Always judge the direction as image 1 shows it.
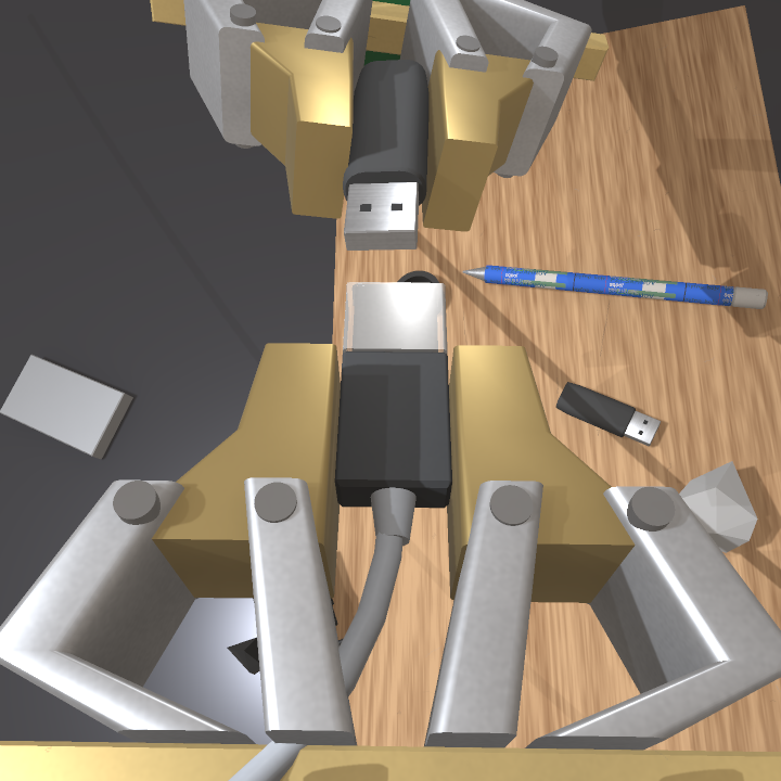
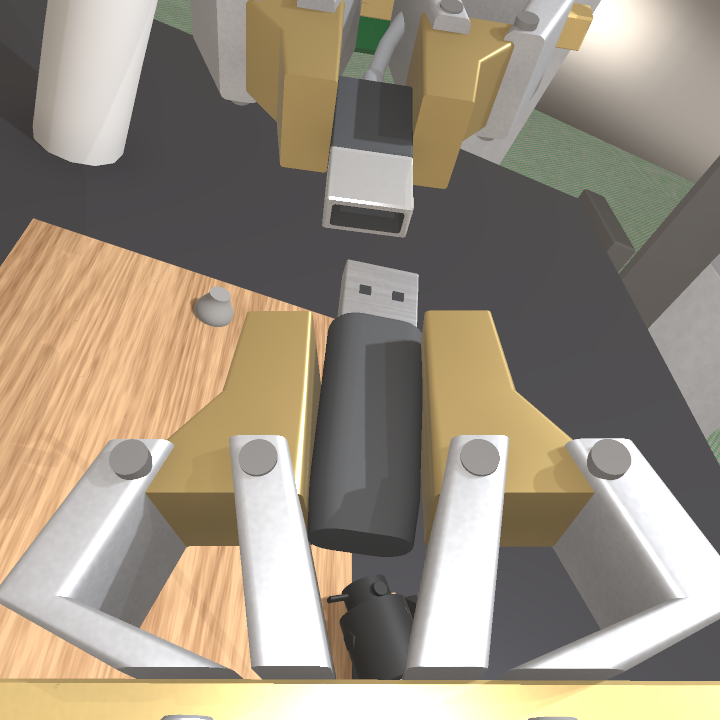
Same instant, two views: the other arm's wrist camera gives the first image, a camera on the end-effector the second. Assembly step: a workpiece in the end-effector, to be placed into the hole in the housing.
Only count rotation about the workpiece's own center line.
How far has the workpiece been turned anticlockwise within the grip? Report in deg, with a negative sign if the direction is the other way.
13
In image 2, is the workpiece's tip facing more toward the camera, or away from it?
away
